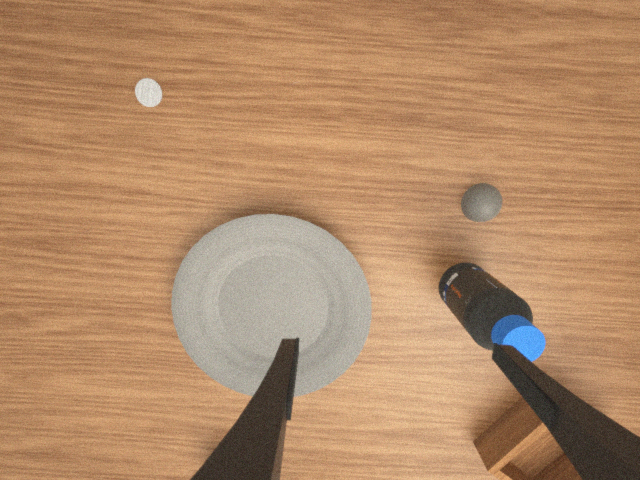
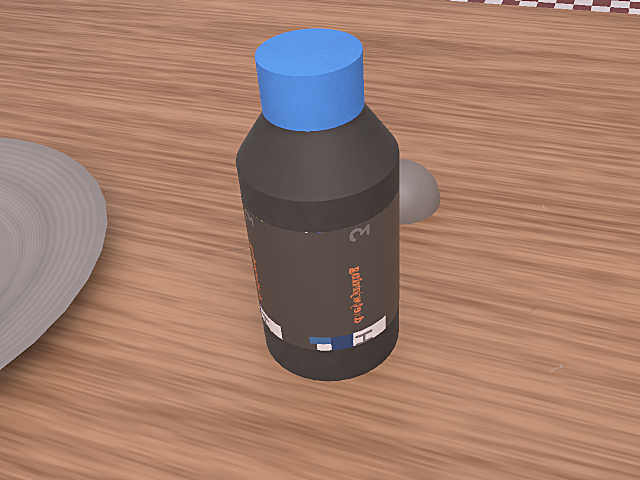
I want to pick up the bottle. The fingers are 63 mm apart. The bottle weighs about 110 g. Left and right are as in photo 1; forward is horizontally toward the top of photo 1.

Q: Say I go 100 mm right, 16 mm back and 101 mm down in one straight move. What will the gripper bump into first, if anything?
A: Nothing
